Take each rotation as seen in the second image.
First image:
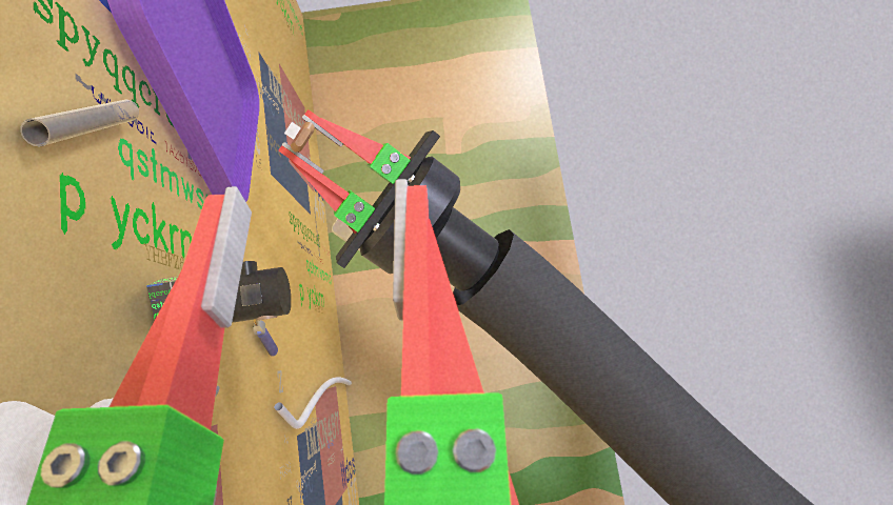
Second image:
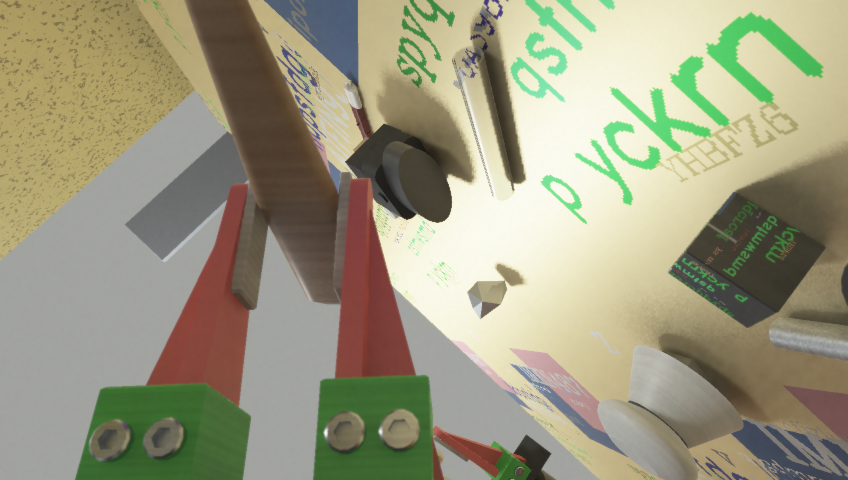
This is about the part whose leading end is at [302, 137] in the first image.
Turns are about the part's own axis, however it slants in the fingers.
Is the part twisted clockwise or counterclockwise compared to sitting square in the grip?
clockwise
